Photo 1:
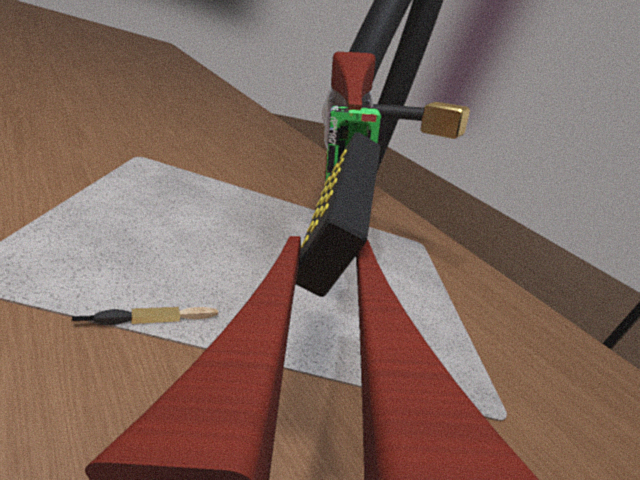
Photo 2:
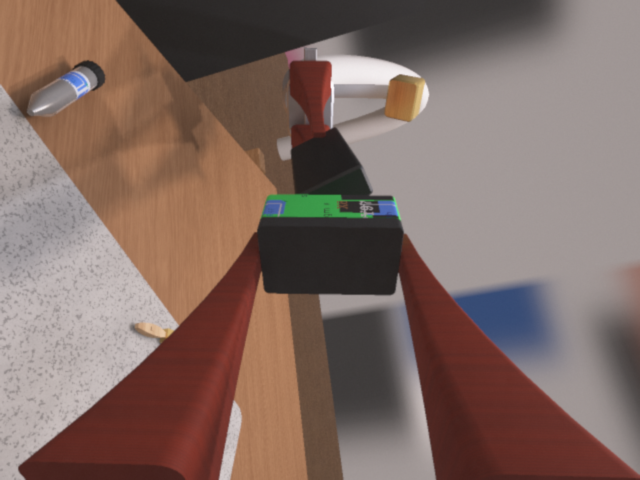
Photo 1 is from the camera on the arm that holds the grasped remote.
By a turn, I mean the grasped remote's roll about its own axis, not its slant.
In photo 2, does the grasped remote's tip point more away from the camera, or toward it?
Toward
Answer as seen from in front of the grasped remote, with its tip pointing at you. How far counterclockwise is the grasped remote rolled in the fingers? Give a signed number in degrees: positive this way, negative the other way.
26
